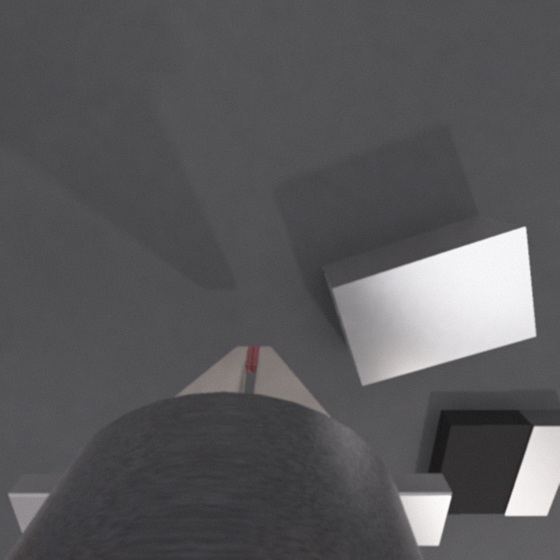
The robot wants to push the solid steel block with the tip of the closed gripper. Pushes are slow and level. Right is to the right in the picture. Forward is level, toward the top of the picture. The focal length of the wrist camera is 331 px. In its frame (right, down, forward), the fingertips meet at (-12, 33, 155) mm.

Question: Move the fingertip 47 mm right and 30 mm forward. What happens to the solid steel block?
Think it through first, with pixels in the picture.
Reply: The push goes from (254, 349) to (359, 289).
In the picture, it goes mostly right.
The center of mass is at (421, 298). Projected to the push's height, it's at (426, 303).
The push's line passes above the center of mass.
Pushing right, above the center of mass, turns it clockwise.
Answer: It slides, and turns clockwise by about 15° (seen from above).
